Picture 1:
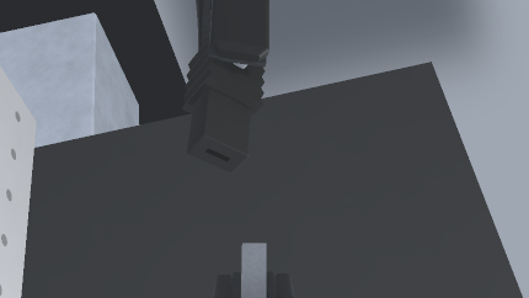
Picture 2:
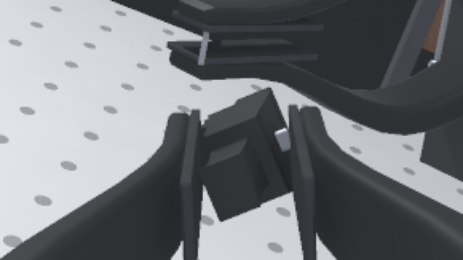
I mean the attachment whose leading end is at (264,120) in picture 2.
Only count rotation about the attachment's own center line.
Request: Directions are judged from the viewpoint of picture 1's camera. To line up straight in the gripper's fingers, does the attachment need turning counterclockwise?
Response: yes

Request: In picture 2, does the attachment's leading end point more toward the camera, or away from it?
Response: away
